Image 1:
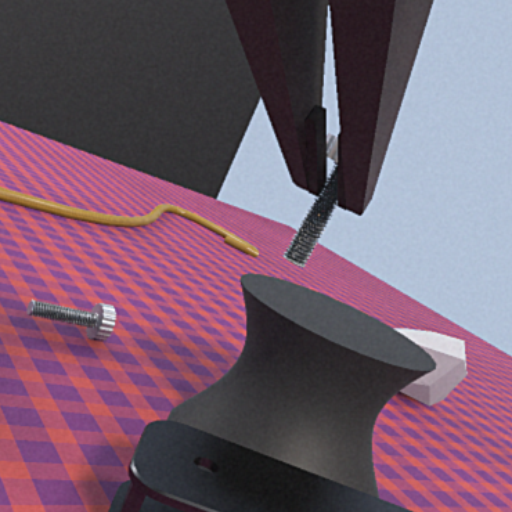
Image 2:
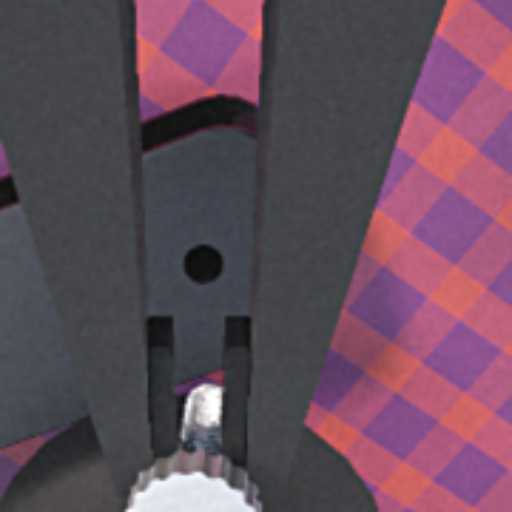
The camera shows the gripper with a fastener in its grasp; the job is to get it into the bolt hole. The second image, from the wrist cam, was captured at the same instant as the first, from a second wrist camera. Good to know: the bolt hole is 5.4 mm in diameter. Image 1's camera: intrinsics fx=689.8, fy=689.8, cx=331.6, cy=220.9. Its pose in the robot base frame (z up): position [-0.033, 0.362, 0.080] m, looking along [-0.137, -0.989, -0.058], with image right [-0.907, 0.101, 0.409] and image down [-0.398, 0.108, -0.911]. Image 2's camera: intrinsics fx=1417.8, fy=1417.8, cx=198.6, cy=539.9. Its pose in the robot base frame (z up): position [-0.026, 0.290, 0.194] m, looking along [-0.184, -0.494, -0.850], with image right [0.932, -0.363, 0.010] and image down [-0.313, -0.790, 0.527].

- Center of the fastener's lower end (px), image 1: (293, 261)
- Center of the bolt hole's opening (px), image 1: (206, 464)
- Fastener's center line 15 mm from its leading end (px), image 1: (330, 194)
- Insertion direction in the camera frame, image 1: [-0.41, 0.91, 0.06]
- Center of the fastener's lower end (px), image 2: (210, 405)
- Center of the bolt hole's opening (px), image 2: (203, 264)
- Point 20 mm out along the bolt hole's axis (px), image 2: (205, 325)
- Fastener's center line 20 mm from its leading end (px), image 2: (196, 501)
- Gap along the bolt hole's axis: 45.0 mm
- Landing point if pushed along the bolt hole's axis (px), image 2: (204, 251)
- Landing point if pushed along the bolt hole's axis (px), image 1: (201, 466)
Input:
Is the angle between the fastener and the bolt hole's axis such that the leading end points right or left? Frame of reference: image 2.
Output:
Right
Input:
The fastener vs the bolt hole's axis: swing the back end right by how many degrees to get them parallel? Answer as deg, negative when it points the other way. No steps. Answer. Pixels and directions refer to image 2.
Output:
5
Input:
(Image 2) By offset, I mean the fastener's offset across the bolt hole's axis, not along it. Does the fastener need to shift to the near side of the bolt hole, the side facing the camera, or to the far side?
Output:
far
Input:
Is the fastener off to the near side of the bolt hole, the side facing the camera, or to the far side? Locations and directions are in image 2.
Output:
near
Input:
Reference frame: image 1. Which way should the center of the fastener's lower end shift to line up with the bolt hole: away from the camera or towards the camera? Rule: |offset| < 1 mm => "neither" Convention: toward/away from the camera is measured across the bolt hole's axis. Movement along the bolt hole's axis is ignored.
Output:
Away
